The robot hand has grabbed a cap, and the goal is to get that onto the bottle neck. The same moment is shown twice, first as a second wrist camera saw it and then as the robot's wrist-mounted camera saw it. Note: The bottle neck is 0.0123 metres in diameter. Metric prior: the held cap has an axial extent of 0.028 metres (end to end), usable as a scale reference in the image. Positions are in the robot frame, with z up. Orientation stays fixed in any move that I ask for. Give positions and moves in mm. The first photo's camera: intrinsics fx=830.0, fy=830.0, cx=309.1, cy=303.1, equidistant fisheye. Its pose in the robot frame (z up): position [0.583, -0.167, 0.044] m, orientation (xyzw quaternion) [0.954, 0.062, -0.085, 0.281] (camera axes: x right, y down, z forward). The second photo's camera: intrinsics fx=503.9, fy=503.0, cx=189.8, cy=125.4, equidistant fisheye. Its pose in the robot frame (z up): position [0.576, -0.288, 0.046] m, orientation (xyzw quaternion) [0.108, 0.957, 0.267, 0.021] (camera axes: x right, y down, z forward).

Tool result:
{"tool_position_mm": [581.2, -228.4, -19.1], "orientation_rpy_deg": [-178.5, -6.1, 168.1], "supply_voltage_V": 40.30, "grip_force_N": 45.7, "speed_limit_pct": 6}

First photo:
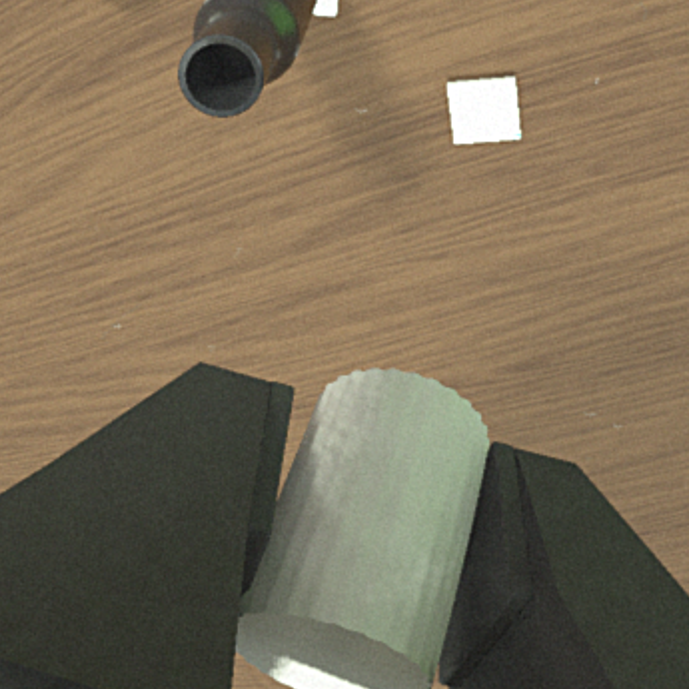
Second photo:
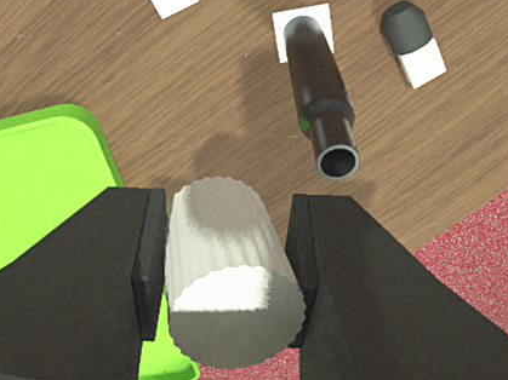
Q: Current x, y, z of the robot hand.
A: [581.2, -228.4, -19.1]

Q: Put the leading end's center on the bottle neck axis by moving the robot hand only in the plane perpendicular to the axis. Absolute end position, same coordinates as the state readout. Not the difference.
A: [553.5, -205.7, -16.0]

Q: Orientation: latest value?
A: [-178.5, -6.1, 168.1]
